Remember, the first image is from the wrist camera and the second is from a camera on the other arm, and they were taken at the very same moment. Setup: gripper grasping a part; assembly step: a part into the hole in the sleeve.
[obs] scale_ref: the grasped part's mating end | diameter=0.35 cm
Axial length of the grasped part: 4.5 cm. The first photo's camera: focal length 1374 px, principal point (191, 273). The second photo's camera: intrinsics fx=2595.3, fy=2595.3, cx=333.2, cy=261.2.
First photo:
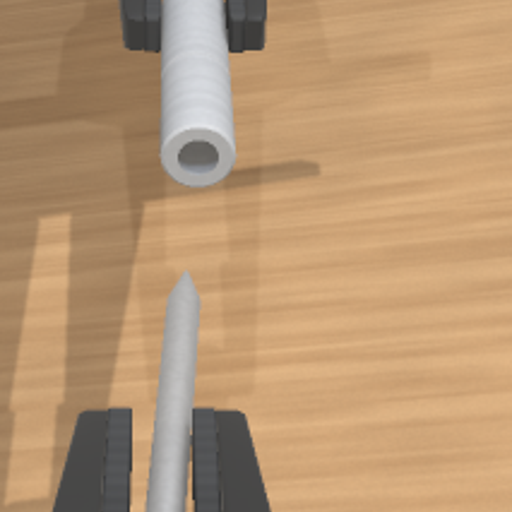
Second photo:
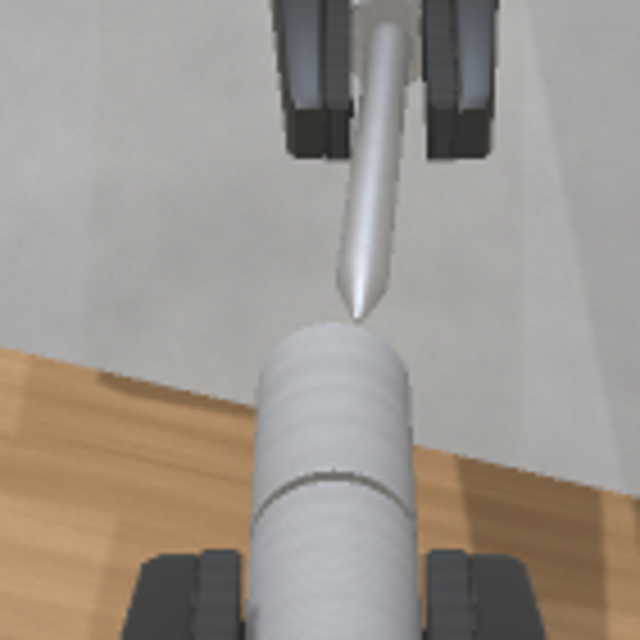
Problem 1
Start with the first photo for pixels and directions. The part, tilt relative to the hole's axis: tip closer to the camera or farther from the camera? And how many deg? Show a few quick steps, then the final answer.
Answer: If it were straight, the part would be seen about 37° from end-on
It's seen about 35° from end-on
Its tail end leans 37 - 35 = 2° closer to the camera, so its tip points farther from the camera
So: Farther, 2 deg
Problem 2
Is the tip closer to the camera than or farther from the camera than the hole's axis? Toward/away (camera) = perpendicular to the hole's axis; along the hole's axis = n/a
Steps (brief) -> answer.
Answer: The first photo: tip at (186, 272), hole at (198, 157)
The second photo: tip at (357, 321), hole at (333, 386)
Let g be the gap along the axis, d the offset away from the first photo's camera, and s the offset to the right in the first photo
s ≈ -1.7 mm
In the first photo it looks 12.2 mm out along the axis: 0.54 g + 0.84 d + 0.01 s = 12.2
In the second photo it looks 4.1 mm out along the axis: 0.49 g - 0.87 d + 0.03 s = 4.1
Solving: g = 16.0 mm, d = 4.2 mm
So: Farther
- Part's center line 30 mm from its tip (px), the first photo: (169, 467)
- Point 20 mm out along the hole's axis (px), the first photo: (202, 262)
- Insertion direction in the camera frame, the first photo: [-0.02, -0.61, 0.80]
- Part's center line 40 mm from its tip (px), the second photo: (386, 65)
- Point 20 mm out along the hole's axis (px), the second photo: (333, 234)
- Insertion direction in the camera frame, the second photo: [0.00, 0.45, -0.89]
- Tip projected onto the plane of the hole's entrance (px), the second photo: (359, 451)
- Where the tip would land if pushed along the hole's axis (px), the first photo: (184, 188)
